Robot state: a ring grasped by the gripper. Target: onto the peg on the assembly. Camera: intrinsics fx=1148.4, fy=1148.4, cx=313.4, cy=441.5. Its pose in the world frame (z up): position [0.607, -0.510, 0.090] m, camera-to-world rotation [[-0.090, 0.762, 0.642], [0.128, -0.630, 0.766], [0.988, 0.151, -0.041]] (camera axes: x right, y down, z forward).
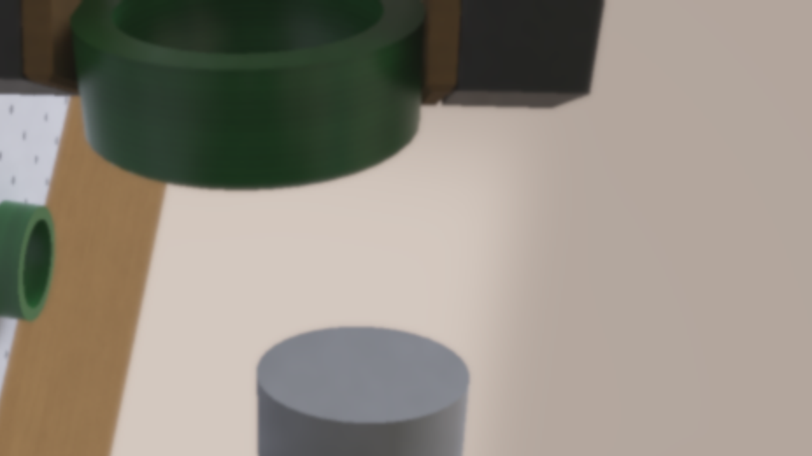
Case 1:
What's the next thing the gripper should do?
Swing the ring's rear end 6.4° away from the camera, pivoting on its leading end. Move the ring 10 mm right and 1 mm toward the camera. Then slide it straight on.
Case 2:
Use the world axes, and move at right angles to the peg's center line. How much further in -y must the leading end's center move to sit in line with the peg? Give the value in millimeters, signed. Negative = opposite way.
0
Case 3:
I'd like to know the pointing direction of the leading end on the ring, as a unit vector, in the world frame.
[0.99, -0.05, 0.11]
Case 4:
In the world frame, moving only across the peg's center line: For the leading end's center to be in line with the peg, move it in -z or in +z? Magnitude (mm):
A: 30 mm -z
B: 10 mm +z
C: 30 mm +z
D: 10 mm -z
B
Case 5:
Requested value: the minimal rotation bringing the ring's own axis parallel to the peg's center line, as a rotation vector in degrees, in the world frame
[1, 0, -6]
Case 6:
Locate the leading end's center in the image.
[253, 122]
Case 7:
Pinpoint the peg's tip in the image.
[362, 370]
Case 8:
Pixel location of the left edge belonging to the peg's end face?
[256, 369]
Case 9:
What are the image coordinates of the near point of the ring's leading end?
[245, 192]
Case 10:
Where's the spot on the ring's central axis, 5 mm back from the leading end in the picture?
[250, 60]
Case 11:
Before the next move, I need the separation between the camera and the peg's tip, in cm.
10.4 cm
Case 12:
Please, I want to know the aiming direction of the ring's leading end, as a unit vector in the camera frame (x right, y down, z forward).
[0.01, 0.80, 0.60]
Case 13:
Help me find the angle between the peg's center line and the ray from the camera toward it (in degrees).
63.3°
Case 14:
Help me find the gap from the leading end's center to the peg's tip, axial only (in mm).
22 mm
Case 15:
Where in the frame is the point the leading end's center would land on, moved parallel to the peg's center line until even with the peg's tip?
[256, 364]
